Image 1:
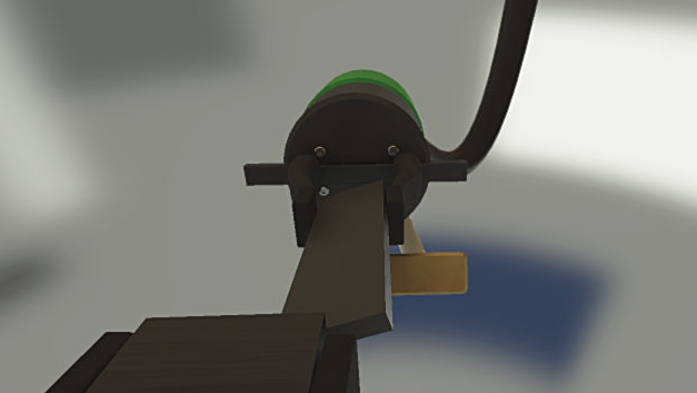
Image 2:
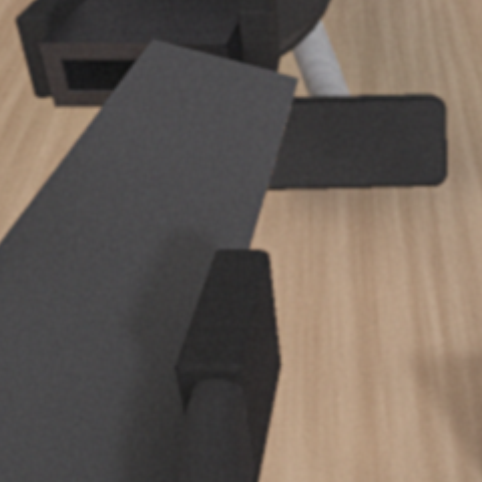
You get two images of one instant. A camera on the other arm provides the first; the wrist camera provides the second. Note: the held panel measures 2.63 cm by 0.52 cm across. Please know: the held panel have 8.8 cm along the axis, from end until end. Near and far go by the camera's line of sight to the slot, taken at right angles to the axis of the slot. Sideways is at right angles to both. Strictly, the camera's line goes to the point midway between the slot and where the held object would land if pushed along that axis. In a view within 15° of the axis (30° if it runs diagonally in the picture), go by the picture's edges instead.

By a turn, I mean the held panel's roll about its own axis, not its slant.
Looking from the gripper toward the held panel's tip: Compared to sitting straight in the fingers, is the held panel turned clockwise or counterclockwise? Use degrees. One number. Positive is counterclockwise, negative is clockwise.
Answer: -17
